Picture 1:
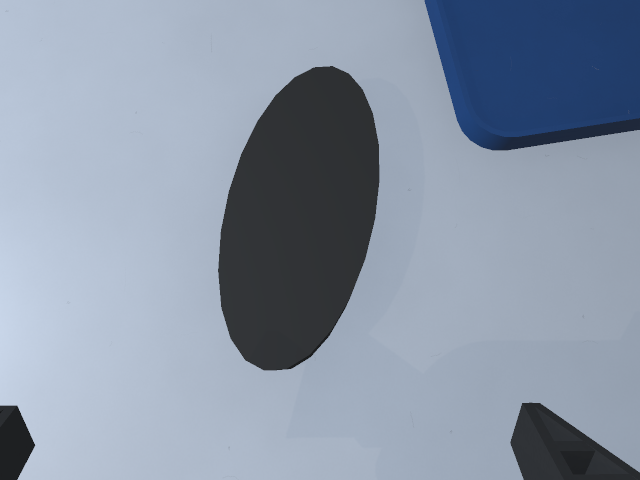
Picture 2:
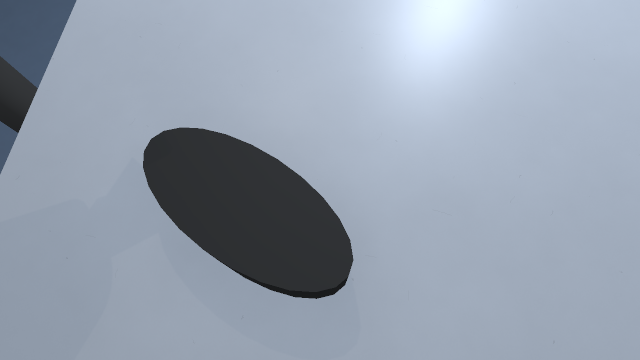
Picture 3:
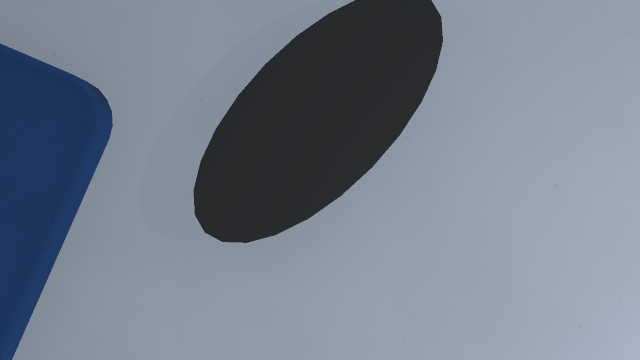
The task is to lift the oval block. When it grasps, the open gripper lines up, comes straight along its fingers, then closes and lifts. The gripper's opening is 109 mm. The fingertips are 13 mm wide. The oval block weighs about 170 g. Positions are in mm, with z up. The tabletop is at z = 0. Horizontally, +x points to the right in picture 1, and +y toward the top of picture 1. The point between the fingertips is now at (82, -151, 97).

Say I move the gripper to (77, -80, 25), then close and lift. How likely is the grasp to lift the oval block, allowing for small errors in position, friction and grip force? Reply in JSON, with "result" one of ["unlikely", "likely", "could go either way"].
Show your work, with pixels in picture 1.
Open fingertips: (148, 220) and (415, 219)
Their height above the table: 25 mm
Way in: clear.
The fingers overlap it by 18 mm from their tips.
Width at the pads: 61 mm
Once gripped, the pads press on it head-on.
Weight: about 170 g
Center of mass: (302, 217)
The pads can hold that.
Answer: {"result": "likely"}

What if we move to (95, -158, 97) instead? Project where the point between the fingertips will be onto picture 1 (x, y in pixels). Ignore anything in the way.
(332, 456)

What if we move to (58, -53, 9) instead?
(244, 173)

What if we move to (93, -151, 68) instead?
(322, 413)

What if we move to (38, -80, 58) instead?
(159, 188)

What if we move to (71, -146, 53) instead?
(251, 389)

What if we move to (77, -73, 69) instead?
(272, 157)
